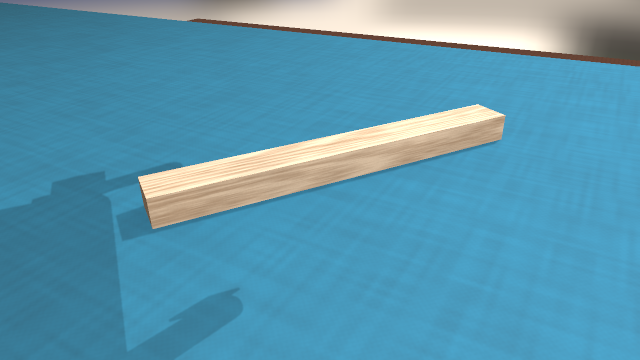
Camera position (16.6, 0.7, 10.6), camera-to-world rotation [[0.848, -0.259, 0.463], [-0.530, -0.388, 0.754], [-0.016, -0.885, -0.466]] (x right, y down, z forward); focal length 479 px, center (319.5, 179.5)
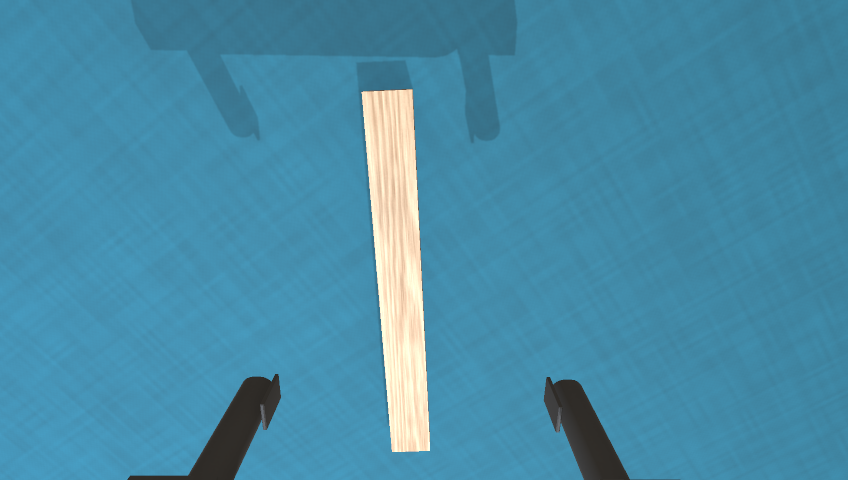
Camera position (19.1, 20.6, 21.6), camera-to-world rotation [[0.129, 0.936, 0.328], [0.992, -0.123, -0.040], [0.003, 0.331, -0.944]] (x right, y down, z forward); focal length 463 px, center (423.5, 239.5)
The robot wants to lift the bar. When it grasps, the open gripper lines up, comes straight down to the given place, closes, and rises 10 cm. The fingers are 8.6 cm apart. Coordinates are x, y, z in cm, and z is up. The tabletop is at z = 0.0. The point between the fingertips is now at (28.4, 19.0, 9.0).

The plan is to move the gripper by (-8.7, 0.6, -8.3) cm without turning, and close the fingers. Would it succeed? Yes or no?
Yes
